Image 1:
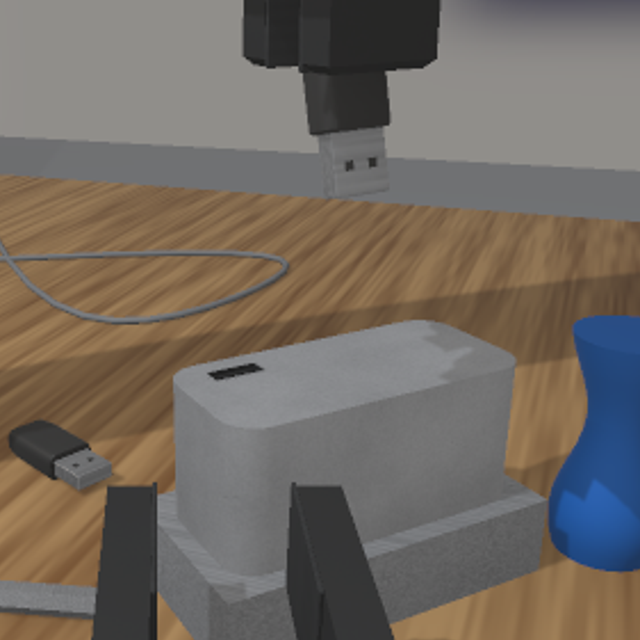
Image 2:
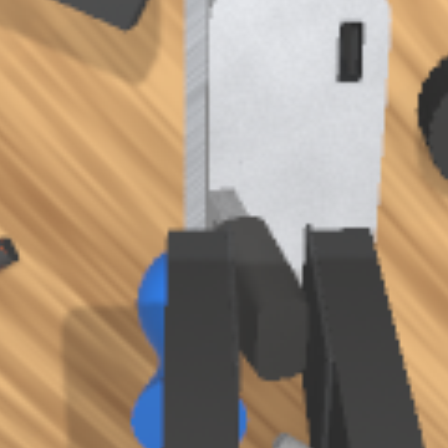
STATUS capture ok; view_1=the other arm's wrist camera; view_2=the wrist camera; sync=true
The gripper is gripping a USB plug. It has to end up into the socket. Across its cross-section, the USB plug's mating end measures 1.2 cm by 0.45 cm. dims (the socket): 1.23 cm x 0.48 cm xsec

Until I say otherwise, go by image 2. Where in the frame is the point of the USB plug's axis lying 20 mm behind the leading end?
x=253, y=284
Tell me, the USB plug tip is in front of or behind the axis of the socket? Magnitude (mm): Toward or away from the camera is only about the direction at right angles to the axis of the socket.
Behind, 6.5 mm
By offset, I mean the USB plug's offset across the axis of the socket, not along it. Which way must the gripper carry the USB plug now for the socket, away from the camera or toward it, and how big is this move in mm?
Toward the camera, 6.5 mm.
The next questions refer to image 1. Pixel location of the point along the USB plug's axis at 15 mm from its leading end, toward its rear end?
x=348, y=114
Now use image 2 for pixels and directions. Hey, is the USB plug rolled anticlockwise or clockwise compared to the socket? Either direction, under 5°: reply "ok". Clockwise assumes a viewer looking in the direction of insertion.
ok
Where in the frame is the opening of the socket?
x=350, y=52
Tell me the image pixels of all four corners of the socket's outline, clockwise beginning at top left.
x=339, y=22, x=364, y=22, x=360, y=81, x=336, y=81
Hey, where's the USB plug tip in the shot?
x=220, y=221
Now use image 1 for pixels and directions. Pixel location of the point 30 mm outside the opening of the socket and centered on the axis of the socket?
x=235, y=241
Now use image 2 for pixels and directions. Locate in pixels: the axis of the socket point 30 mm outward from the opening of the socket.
x=371, y=120
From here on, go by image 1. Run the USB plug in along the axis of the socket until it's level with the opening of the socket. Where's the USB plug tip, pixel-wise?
x=347, y=405
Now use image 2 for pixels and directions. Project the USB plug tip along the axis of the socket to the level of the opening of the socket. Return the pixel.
x=214, y=107
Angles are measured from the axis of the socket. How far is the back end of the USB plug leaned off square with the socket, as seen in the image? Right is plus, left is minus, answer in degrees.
13°
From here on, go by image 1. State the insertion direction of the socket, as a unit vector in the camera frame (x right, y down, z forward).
[0.03, 0.94, 0.33]
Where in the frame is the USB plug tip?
x=357, y=195
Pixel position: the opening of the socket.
x=235, y=371
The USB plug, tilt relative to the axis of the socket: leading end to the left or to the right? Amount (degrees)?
Right, 8°
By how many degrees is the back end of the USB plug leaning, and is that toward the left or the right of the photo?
8°, toward the left.
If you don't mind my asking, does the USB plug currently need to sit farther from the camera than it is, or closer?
farther
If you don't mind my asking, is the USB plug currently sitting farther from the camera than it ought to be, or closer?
closer
